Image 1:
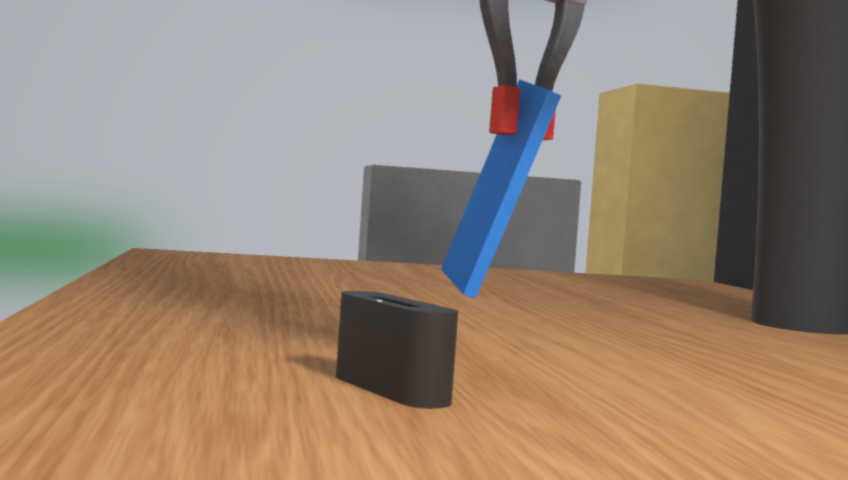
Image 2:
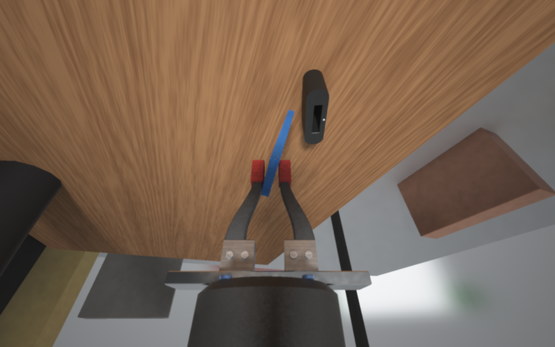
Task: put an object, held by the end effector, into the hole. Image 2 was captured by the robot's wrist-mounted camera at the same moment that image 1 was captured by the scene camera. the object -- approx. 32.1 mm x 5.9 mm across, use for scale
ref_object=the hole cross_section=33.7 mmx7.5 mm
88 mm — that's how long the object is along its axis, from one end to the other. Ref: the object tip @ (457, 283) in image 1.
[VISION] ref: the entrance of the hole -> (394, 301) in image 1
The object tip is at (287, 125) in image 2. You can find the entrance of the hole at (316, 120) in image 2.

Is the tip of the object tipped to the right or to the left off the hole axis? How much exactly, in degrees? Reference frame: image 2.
7° right

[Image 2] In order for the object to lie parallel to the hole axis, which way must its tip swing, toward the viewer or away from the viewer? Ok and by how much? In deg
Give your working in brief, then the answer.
Tip at (287, 125)
50 mm back along its center line: (279, 150)
If it were straight, that would be at (290, 163)
The difference has a component of 12.8 px toward the viewer
At about 0.83 px/mm, that's 12.8 / 0.83 = 15.4 mm
Its back end leans asin(15.4 / 50) = 18° that way, so its tip points away from the viewer
Answer: 18° toward

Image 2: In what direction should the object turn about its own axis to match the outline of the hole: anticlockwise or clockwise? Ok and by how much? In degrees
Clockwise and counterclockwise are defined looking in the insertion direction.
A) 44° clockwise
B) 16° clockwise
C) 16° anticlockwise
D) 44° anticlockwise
C

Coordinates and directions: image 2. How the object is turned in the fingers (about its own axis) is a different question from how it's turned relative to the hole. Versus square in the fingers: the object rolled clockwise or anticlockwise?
clockwise
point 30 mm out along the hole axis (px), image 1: (399, 227)
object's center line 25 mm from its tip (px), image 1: (480, 229)
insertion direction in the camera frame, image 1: [-0.07, 1.00, 0.05]
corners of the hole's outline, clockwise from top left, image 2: (314, 105), (322, 105), (319, 132), (312, 133)
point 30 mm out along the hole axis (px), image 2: (321, 140)
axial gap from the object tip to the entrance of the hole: 7.3 mm
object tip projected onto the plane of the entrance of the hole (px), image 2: (287, 121)
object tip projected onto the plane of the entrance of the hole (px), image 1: (456, 300)
